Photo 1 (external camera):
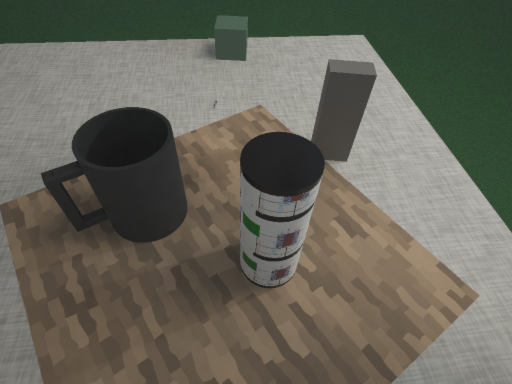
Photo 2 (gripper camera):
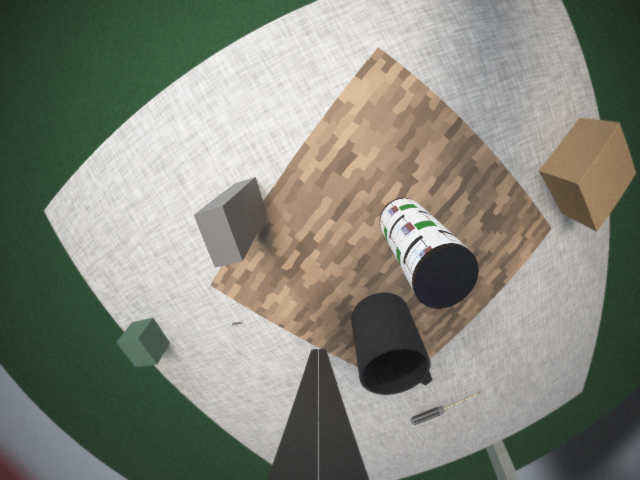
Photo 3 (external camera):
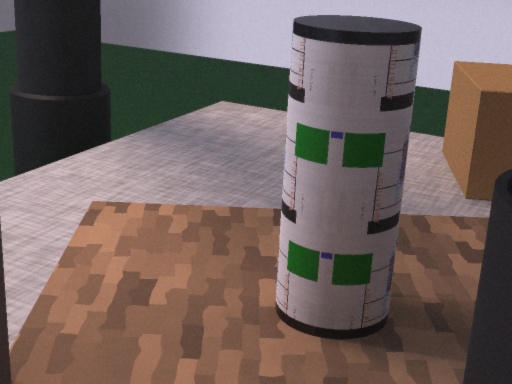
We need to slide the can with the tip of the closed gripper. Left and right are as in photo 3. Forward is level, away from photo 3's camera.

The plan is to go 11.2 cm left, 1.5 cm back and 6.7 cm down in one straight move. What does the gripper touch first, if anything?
Nothing
